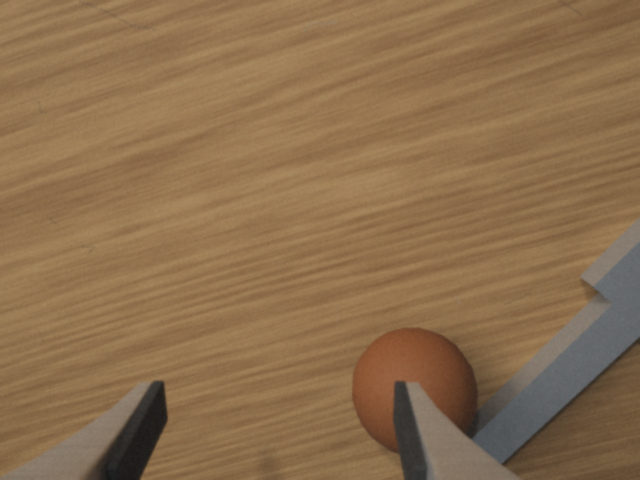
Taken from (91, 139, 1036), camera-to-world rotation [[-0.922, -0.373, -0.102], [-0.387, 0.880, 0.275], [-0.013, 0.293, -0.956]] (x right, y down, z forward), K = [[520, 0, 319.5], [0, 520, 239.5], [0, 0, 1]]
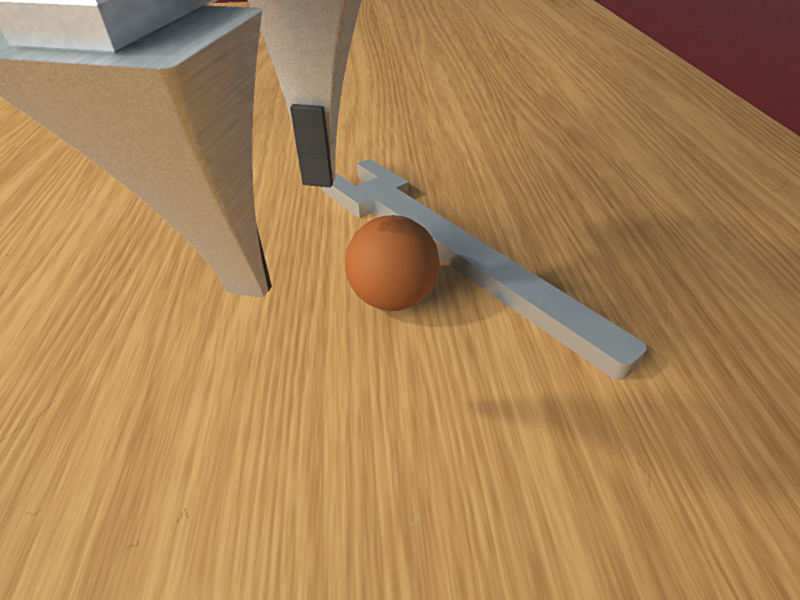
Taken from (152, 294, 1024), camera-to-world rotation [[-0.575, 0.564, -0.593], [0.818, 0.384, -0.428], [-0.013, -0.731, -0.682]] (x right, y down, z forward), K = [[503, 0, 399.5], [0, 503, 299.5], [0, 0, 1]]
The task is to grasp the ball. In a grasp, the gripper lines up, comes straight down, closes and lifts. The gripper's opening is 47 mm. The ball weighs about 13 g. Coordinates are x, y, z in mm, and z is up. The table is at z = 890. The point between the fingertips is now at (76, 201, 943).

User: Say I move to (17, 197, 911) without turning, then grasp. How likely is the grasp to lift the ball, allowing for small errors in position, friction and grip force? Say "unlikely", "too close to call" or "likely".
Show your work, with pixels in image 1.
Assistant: Open fingertips: (408, 393) and (580, 393)
Their height above the table: 21 mm
Way in: a finger hits the ball at (413, 428).
Answer: unlikely

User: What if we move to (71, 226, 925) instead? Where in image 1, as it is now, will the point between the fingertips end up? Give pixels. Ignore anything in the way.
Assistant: (264, 443)
